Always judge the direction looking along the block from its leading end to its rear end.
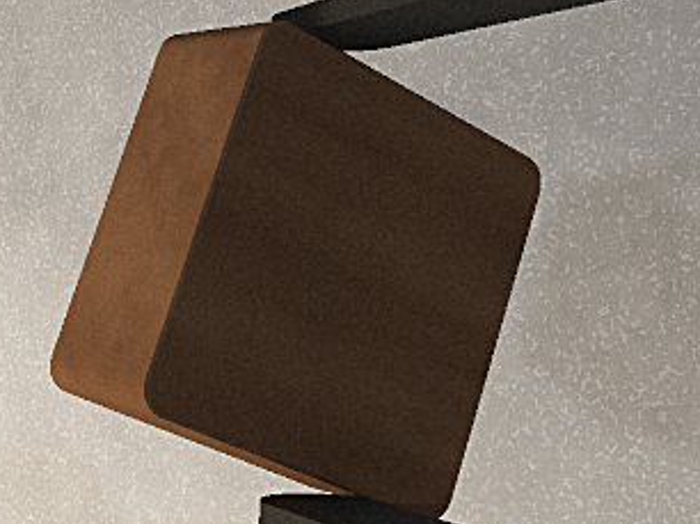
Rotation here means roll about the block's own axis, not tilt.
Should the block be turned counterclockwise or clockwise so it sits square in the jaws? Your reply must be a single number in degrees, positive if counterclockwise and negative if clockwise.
-19
